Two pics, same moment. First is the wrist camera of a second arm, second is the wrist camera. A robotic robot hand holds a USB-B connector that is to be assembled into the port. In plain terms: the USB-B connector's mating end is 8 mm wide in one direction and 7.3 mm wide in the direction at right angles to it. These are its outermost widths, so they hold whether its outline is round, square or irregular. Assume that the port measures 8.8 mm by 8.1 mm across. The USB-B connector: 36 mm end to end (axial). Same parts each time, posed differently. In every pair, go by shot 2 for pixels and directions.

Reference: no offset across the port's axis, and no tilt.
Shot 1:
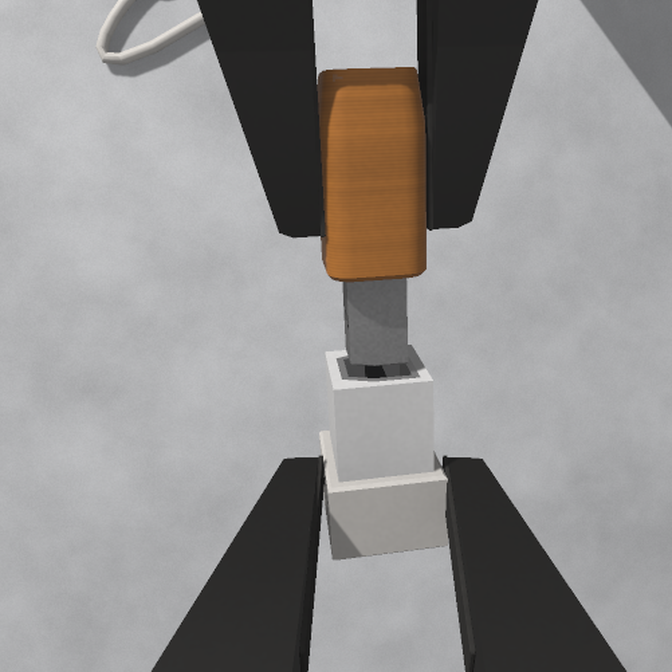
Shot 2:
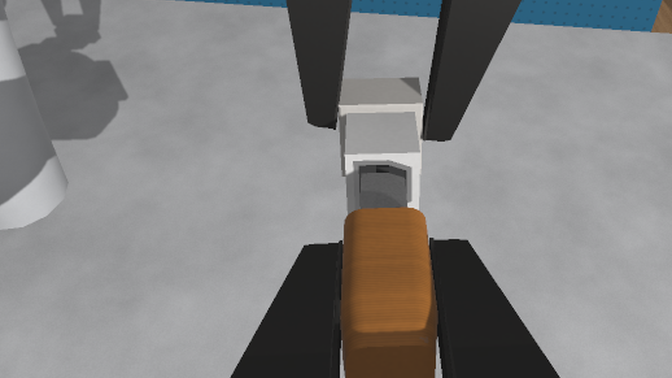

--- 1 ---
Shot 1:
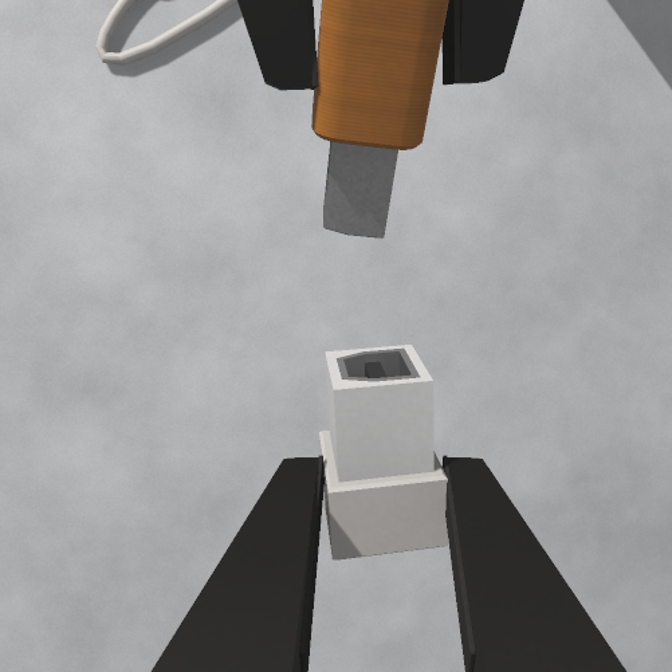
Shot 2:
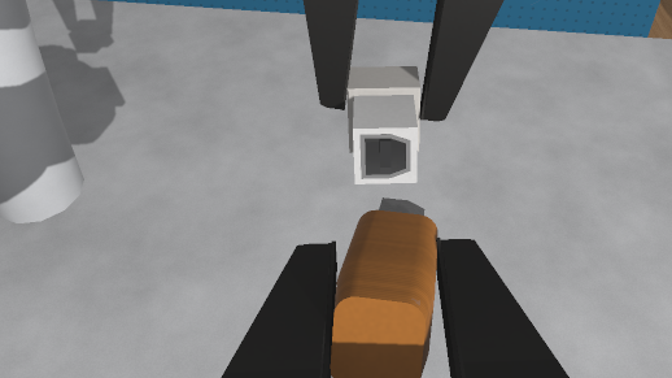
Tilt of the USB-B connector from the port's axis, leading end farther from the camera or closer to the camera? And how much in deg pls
18° farther
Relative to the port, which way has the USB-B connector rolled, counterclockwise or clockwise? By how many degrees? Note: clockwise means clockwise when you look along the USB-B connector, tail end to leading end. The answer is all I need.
4° clockwise
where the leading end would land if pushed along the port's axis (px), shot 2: [397, 155]

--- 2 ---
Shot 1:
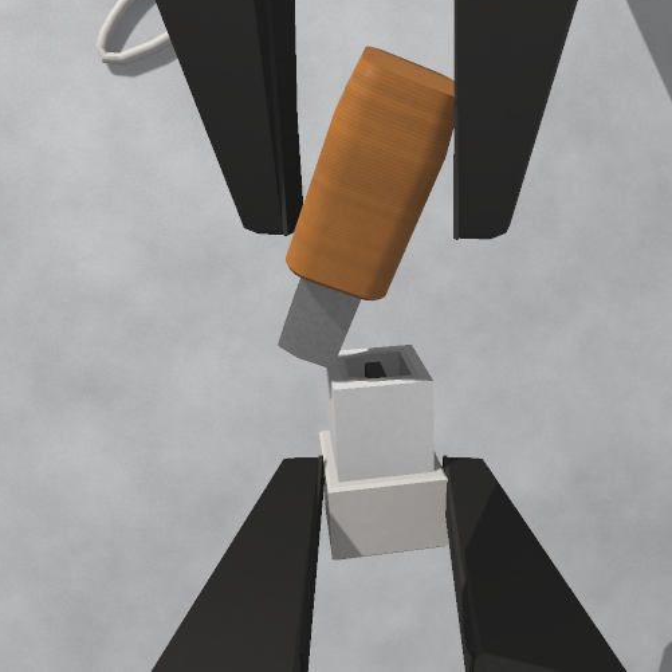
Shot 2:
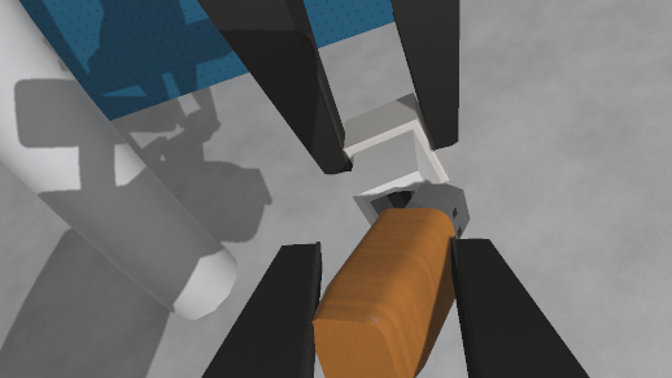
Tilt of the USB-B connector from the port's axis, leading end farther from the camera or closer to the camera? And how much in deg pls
9° farther
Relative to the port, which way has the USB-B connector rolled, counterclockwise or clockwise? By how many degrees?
9° clockwise
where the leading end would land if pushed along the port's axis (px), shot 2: [443, 187]

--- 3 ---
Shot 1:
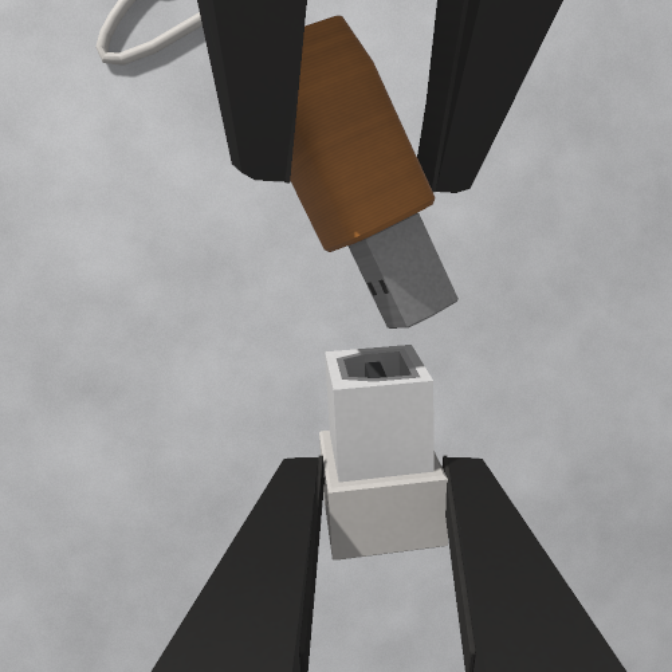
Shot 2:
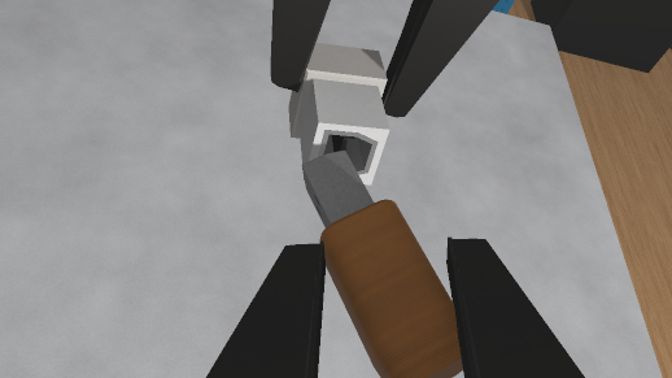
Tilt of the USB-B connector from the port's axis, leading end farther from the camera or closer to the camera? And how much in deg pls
18° closer
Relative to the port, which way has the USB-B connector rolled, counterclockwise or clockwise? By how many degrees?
20° counterclockwise
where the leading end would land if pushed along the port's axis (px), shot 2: [320, 135]

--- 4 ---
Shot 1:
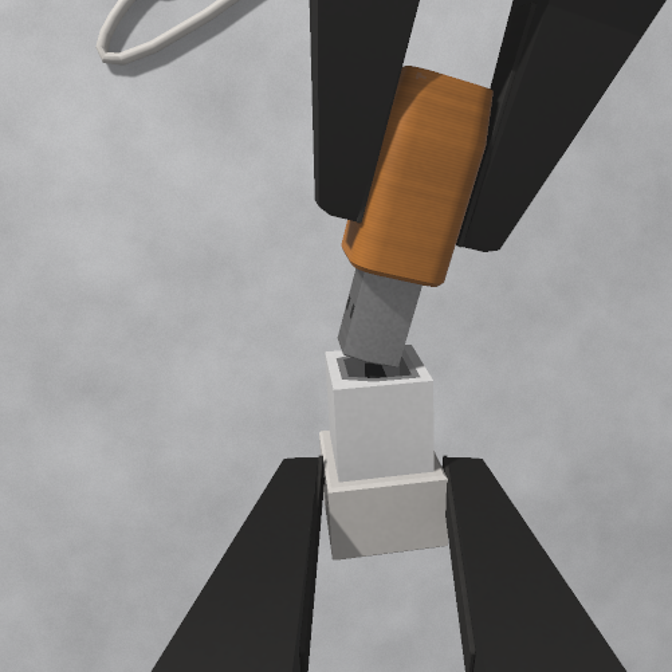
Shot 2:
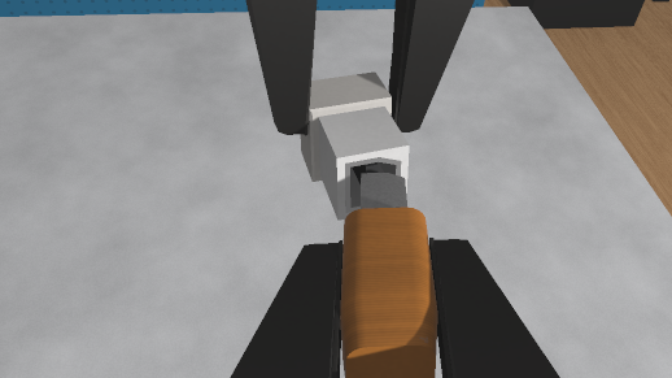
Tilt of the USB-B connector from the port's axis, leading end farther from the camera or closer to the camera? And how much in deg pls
7° farther
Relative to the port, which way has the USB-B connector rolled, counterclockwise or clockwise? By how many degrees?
2° counterclockwise
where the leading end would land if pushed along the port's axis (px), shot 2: [379, 184]
